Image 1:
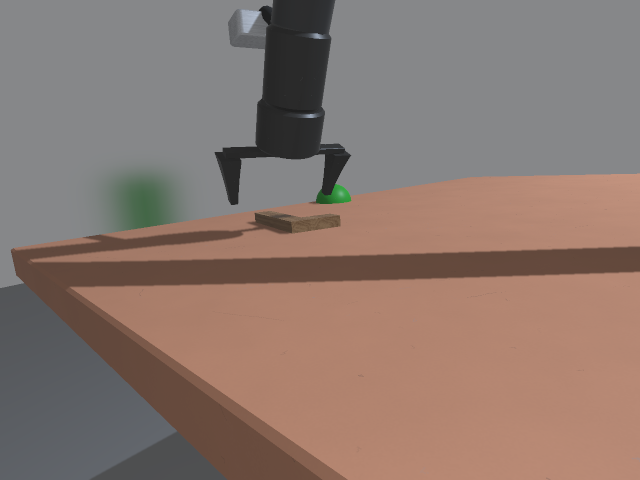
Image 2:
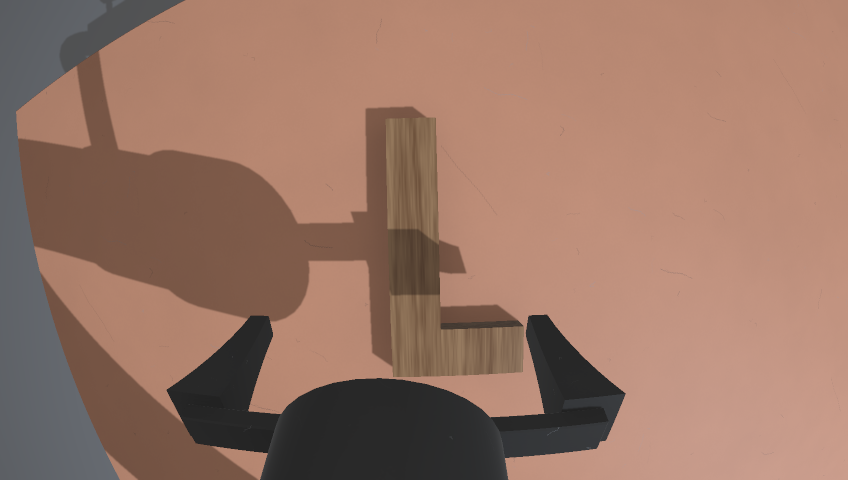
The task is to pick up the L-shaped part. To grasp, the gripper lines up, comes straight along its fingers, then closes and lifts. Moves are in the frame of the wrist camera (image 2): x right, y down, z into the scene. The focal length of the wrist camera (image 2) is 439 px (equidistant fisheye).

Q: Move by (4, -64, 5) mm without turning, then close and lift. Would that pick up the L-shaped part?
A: No.
